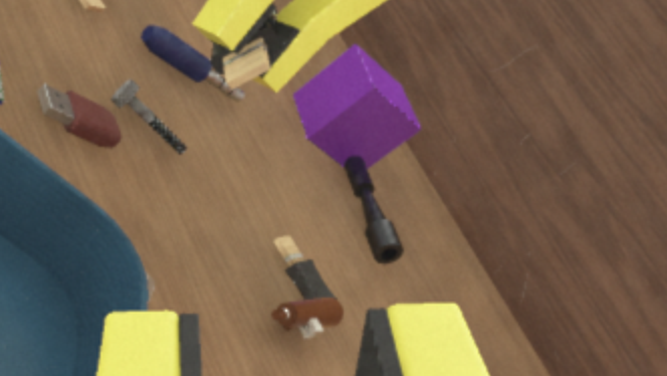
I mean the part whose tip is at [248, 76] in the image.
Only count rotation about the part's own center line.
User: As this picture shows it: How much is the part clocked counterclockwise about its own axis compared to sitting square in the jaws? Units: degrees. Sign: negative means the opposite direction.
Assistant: -12
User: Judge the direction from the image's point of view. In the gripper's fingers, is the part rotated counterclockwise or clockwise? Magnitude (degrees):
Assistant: Clockwise, 12°
